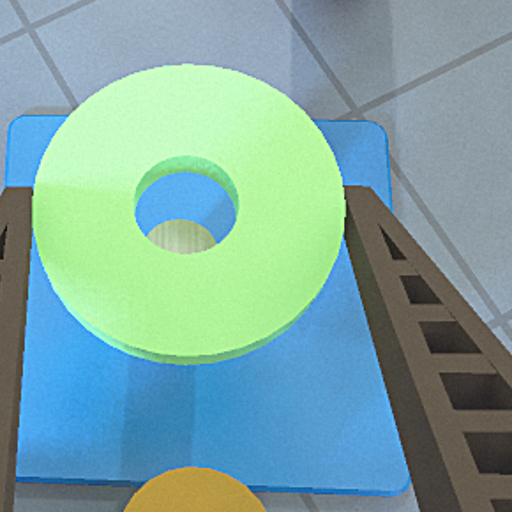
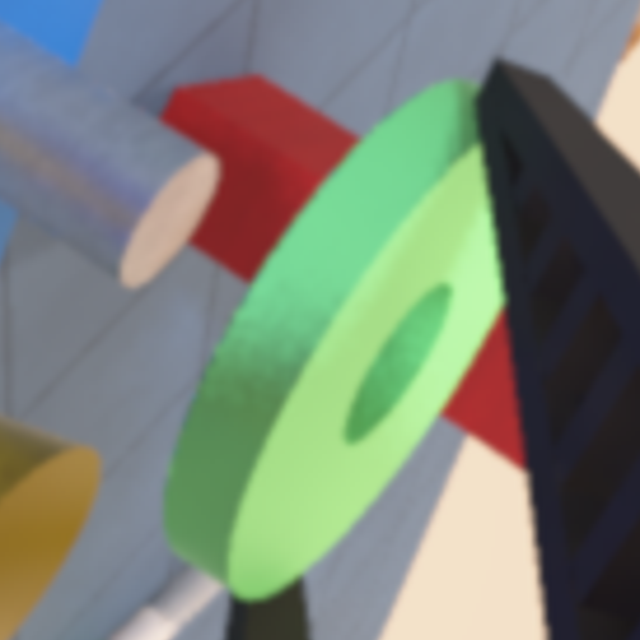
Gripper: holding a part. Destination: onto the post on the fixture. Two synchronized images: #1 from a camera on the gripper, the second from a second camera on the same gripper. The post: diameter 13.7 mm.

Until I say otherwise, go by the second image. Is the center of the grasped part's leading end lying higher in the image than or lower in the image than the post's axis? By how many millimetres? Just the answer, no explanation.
1 mm higher

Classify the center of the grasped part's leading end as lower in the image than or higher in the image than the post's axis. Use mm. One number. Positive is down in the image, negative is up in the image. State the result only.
-1

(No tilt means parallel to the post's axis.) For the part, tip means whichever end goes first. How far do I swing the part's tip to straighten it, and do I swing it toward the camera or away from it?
4°, toward the camera

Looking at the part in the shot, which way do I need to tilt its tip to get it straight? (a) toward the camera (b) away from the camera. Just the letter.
a
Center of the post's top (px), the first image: [180, 255]
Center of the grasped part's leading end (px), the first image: [184, 219]
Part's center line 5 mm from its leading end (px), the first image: [185, 208]
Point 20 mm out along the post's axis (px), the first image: [190, 212]
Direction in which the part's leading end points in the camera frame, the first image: [0.12, 0.28, 0.95]
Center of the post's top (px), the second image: [170, 221]
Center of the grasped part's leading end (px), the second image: [332, 322]
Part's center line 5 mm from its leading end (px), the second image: [380, 353]
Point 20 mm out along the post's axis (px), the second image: [356, 347]
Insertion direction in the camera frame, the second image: [-0.78, -0.57, 0.26]
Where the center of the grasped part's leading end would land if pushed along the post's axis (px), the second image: [172, 215]
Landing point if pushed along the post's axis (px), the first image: [176, 255]
